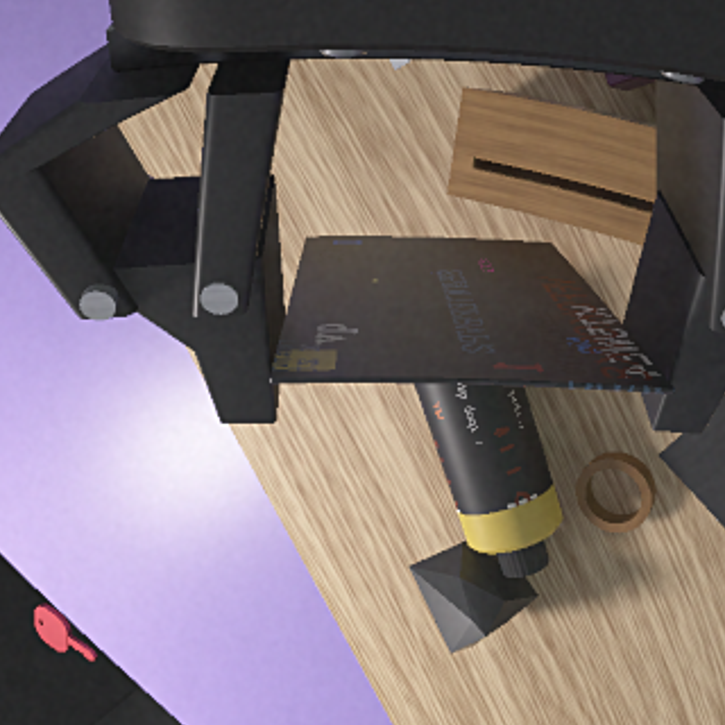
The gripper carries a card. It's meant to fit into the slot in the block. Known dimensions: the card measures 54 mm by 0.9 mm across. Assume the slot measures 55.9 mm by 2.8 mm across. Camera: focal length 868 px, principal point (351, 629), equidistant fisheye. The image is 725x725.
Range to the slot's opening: 23.3 cm
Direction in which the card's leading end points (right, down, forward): [0.01, -0.62, 0.78]
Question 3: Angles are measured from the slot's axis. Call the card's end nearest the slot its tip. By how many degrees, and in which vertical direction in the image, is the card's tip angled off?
13° up
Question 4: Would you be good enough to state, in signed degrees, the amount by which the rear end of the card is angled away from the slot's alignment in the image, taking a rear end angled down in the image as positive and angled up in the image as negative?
+13°
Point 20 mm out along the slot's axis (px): (549, 190)
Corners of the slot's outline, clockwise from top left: (474, 157), (679, 209), (676, 220), (473, 167)
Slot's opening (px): (573, 185)
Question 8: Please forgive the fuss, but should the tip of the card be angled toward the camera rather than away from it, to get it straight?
Yes
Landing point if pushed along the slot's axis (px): (507, 218)
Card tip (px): (429, 238)
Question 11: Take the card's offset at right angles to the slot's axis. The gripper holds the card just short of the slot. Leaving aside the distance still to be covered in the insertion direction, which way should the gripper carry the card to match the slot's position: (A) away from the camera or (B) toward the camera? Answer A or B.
B
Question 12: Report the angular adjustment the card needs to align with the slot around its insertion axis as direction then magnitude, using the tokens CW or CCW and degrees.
CW 6
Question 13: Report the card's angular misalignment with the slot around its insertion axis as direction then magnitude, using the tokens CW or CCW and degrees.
CCW 6
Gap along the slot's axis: 47.9 mm
